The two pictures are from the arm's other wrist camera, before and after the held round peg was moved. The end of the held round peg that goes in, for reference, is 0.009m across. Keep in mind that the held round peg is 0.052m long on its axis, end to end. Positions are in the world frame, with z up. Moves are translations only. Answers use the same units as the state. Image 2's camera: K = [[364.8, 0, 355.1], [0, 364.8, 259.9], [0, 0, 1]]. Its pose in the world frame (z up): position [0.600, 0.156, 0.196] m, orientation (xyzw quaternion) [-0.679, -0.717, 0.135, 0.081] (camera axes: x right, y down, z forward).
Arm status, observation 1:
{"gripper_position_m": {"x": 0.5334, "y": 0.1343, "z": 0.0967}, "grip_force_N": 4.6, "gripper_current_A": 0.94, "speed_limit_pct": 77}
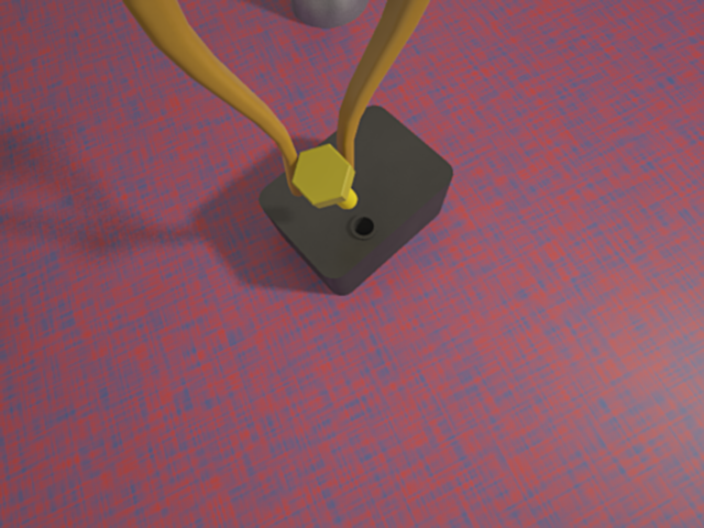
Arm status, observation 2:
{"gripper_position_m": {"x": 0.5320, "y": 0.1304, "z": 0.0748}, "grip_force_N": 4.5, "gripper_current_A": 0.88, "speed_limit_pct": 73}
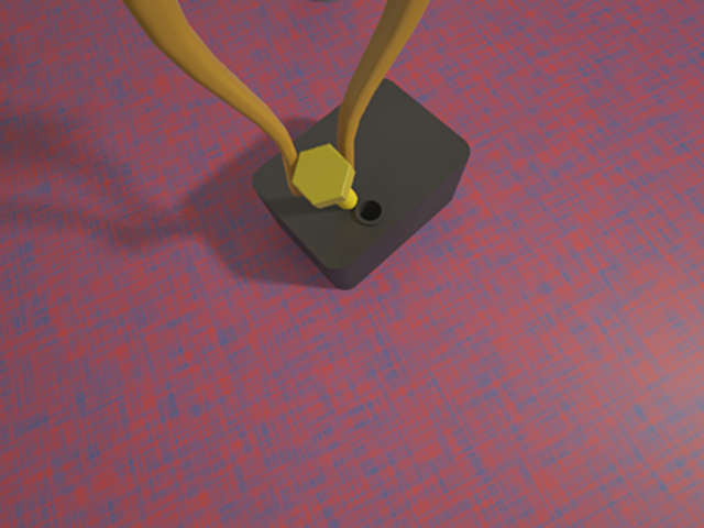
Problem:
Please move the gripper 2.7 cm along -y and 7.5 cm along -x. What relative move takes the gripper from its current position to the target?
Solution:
{"x": -0.0750, "y": -0.0270, "z": 0.0000}
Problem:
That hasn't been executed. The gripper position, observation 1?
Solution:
{"x": 0.5334, "y": 0.1343, "z": 0.0967}
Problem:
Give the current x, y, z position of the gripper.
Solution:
{"x": 0.5320, "y": 0.1304, "z": 0.0748}
